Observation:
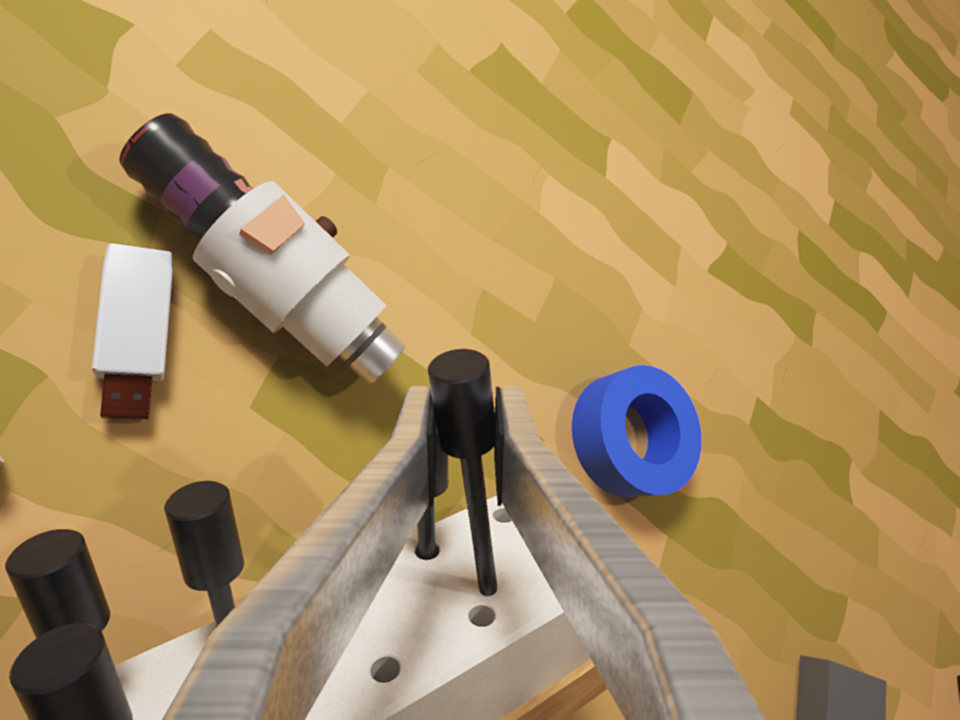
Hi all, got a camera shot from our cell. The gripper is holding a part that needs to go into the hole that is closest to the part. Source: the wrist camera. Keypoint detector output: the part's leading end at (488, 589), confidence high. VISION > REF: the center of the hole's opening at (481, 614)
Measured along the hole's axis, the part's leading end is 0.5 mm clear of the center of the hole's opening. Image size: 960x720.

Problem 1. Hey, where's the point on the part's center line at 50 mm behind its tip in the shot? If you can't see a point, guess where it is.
(469, 447)

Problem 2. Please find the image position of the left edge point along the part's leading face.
(479, 589)

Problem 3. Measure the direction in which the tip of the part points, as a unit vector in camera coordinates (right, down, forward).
[0.09, 0.84, 0.54]

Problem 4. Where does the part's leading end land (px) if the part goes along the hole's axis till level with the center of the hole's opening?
(488, 590)

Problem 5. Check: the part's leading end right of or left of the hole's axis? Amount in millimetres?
right, 1.7 mm

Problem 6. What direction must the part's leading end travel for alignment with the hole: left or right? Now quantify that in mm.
left, 1.7 mm

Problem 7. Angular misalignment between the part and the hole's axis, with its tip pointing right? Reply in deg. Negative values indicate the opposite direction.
6

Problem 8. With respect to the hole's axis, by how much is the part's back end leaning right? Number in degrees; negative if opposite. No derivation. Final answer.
-6

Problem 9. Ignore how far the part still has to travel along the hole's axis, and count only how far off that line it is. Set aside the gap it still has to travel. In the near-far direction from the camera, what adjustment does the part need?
Move it nearer the camera.

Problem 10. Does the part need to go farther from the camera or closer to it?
Closer to the camera, by 8.2 mm.

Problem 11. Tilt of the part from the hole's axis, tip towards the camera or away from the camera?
away
